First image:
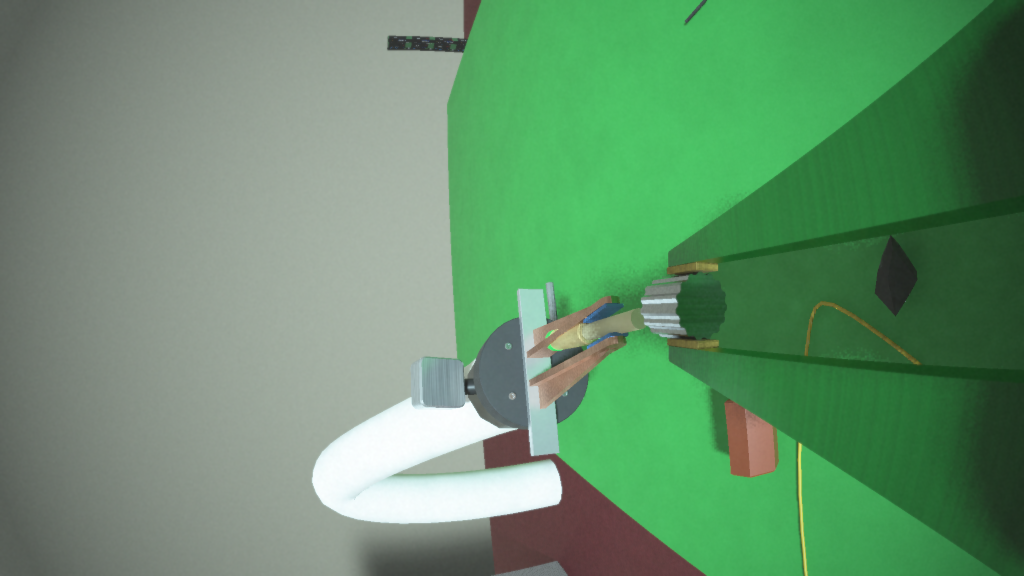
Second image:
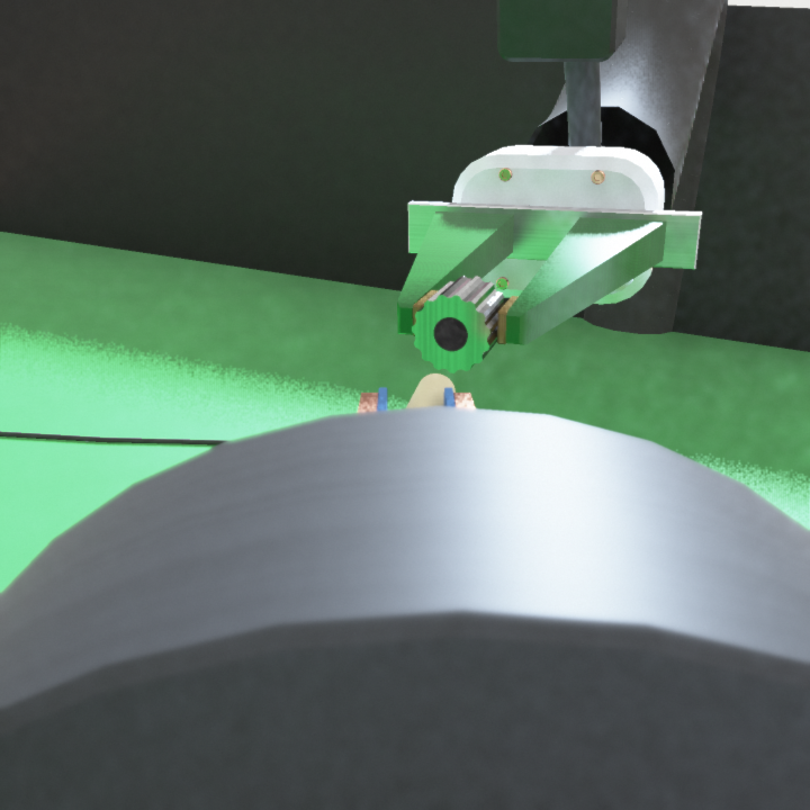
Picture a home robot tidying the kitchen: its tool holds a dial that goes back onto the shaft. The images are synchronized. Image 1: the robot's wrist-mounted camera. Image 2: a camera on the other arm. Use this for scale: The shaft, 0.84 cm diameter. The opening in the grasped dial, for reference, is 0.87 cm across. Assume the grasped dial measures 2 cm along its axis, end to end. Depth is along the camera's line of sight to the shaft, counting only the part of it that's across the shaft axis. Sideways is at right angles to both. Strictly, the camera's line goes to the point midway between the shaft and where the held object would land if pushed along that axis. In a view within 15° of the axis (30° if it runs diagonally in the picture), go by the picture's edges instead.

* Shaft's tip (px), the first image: (639, 318)
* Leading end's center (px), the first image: (665, 306)
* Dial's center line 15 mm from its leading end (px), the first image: (692, 306)
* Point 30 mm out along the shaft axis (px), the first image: (687, 305)
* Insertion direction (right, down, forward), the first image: [-0.26, 0.21, 0.94]
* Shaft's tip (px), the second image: (436, 392)
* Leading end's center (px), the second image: (450, 334)
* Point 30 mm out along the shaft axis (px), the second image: (452, 355)
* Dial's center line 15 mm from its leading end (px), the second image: (466, 317)
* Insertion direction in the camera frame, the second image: [-0.17, 0.31, -0.93]
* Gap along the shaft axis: 26 mm
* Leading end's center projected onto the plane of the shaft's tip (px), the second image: (435, 363)
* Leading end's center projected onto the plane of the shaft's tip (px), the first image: (625, 318)

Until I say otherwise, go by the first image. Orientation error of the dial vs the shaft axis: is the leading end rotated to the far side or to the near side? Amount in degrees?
Far side, 5 degrees

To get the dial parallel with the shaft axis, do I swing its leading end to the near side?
Yes

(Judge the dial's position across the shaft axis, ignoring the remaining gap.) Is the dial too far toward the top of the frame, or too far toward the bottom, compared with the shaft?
Too far toward the top

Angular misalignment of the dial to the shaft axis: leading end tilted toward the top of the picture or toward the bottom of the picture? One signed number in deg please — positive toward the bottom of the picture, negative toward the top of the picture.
-8

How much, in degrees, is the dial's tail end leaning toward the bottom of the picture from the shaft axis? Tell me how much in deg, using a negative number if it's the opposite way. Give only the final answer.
8

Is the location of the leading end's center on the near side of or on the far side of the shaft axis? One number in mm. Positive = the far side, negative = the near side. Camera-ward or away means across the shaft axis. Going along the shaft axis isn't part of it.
-6

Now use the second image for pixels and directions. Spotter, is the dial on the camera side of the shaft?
Yes

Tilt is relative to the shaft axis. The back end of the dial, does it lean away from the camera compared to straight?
No
